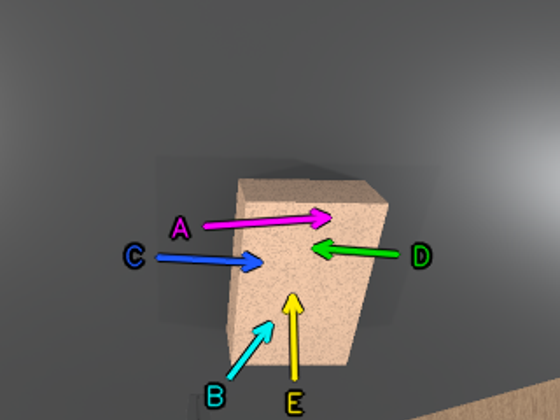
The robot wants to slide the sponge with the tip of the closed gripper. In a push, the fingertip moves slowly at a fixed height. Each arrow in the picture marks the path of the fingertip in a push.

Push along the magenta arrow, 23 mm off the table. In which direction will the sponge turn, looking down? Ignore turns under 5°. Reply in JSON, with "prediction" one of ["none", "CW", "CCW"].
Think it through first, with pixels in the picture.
The push goes from [205, 226] to [327, 217].
In the picture, it goes mostly right.
The center of mass is at [295, 276]. Projected to the push's height, it's at [298, 284].
The push's line passes above the center of mass.
Pushing right, above the center of mass, turns it clockwise.
Answer: {"prediction": "CW"}
